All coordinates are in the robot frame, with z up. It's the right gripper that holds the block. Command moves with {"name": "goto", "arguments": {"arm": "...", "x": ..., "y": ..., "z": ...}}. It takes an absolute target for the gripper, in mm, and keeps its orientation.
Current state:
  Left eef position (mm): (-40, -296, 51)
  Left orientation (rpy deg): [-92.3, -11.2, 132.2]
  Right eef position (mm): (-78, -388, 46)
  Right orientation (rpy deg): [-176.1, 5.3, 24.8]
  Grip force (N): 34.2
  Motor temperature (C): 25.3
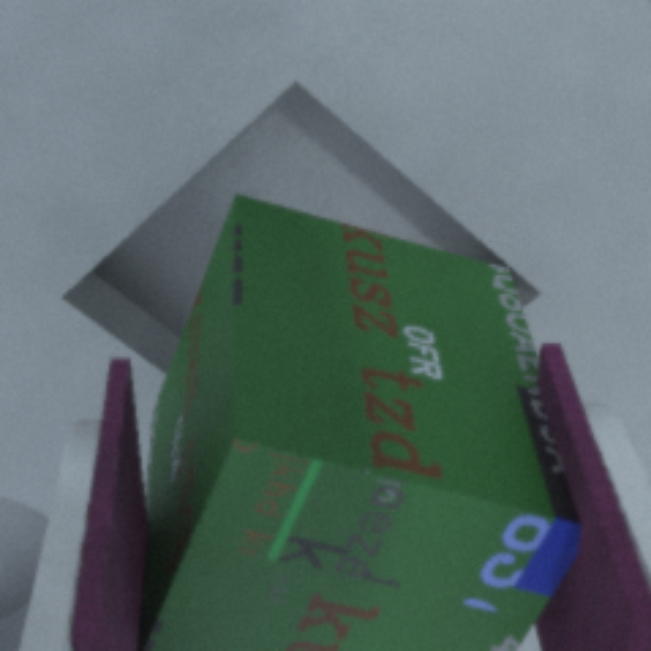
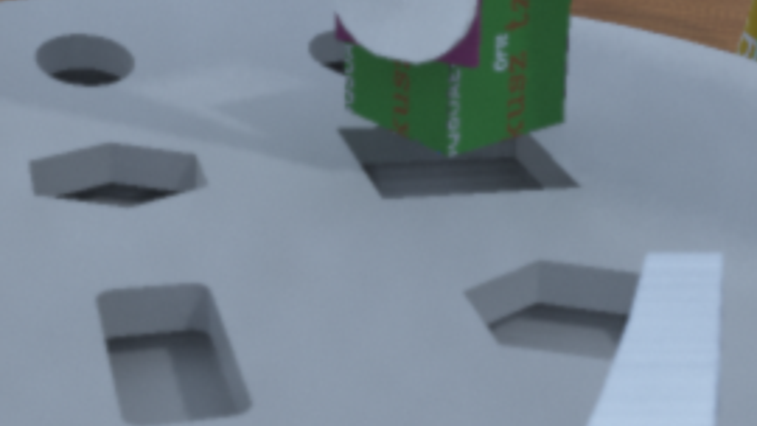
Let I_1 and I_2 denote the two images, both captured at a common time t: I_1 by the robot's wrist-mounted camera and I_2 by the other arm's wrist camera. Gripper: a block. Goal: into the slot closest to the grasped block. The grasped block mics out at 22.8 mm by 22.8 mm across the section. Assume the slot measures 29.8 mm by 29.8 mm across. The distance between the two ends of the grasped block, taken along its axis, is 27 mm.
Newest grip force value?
34.2 N
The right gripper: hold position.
{"name": "goto", "arguments": {"arm": "right", "x": -78, "y": -388, "z": 46}}
